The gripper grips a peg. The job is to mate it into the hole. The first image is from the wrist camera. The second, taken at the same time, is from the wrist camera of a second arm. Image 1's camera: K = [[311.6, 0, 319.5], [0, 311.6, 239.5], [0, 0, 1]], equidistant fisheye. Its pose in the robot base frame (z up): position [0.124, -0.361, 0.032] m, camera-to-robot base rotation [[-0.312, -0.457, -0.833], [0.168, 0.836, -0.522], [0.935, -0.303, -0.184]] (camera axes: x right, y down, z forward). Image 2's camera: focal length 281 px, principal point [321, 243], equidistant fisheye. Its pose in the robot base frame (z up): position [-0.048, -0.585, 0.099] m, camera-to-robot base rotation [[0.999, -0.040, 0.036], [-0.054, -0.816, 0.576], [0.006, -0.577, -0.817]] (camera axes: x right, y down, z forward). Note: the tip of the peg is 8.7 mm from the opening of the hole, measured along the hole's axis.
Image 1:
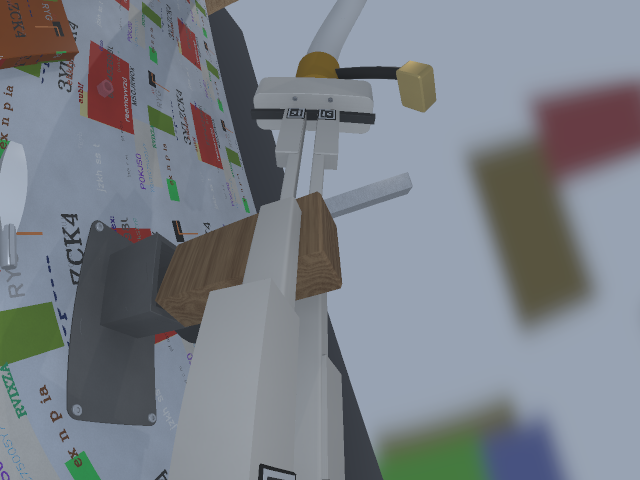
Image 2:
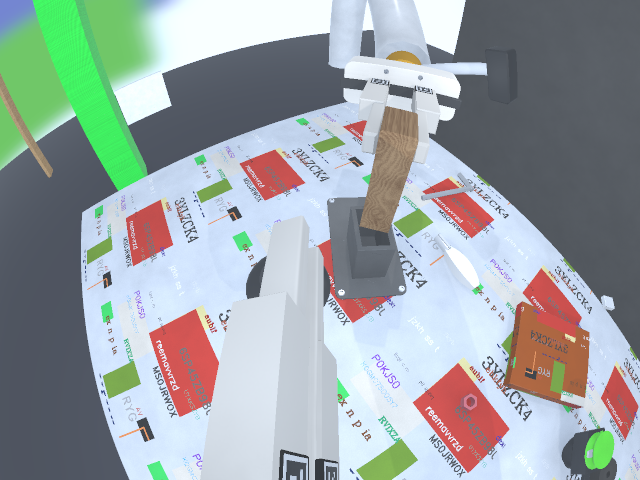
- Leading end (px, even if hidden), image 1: [178, 285]
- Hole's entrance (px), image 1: [172, 279]
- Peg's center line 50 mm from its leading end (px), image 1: [256, 260]
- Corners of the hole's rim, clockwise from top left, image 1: [161, 241], [186, 258], [184, 318], [156, 306]
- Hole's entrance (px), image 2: [372, 226]
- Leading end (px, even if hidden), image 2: [376, 213]
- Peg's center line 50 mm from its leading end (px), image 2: [389, 165]
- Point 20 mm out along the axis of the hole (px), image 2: [376, 210]
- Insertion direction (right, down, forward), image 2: [-0.01, 0.58, 0.82]
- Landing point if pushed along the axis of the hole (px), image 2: [375, 219]
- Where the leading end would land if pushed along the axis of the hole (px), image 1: [167, 288]

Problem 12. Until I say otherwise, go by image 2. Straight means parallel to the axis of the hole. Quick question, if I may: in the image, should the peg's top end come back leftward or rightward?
It should come back 1.6° leftward.

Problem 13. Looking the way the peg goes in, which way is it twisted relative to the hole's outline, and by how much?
Clockwise, 18.4°

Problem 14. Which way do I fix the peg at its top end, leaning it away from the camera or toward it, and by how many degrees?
Toward the camera, 2.4°

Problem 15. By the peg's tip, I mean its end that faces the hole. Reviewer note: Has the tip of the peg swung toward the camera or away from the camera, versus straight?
The tip has swung 2.4° toward the camera.

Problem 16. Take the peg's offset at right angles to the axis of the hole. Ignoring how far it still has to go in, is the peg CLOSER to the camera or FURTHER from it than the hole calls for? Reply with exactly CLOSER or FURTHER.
FURTHER

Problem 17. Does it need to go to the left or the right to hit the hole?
left

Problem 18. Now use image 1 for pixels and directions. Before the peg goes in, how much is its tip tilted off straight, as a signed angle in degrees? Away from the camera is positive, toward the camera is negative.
+2.9°
